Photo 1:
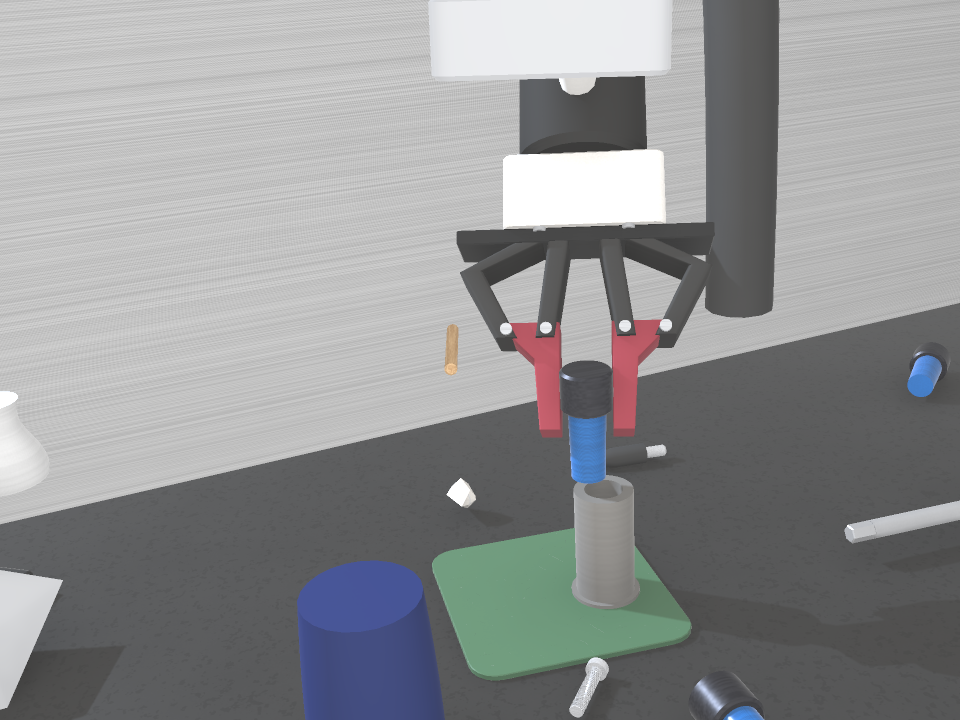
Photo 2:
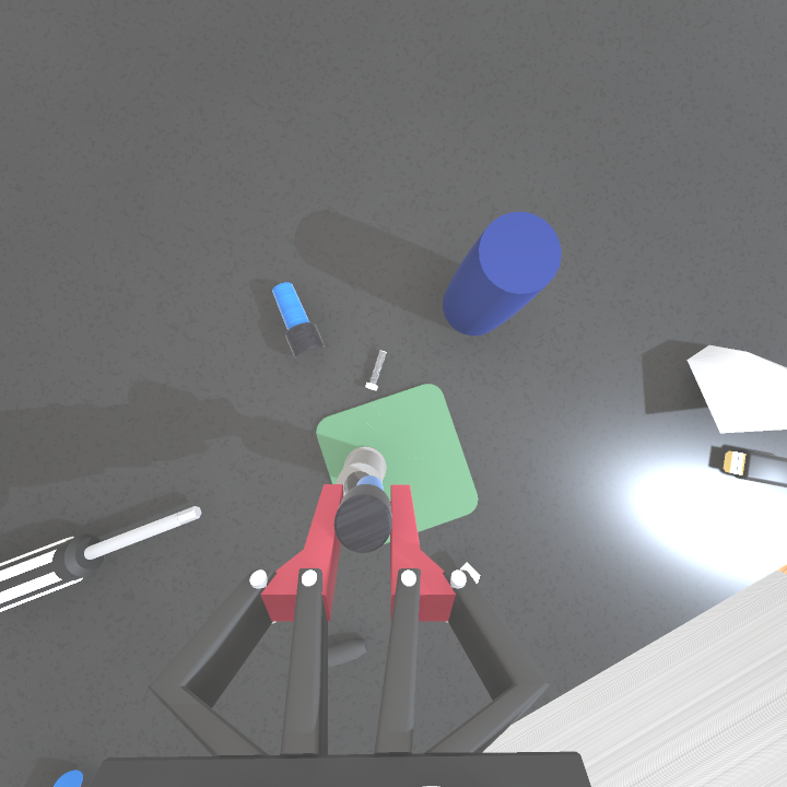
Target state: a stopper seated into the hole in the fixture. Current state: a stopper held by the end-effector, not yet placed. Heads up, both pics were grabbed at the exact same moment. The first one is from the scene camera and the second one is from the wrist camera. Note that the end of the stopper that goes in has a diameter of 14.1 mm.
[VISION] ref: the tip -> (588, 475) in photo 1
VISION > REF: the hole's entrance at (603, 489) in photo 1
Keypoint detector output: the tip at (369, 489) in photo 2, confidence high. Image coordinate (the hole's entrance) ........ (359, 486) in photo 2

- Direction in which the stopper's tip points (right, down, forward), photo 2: [-0.02, 0.03, 1.00]
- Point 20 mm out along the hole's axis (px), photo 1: (602, 442)

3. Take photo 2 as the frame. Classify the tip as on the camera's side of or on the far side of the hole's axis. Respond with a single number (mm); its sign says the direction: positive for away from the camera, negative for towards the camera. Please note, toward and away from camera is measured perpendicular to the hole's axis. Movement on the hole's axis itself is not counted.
-1.4

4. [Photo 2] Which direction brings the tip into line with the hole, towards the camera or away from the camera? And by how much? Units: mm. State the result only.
1.4 mm away
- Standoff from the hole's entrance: 6.0 mm
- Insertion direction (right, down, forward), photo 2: [-0.02, 0.03, 1.00]
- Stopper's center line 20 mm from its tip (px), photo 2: (367, 502)

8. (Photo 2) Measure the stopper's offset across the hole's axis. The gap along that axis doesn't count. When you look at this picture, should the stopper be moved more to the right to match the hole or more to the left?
left

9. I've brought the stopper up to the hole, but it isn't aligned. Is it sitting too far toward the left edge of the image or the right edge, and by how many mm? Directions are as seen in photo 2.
The right edge, 5.3 mm
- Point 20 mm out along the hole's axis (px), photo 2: (355, 498)
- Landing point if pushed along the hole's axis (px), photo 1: (589, 489)
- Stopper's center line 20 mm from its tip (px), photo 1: (587, 428)
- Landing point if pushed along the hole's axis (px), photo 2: (370, 486)
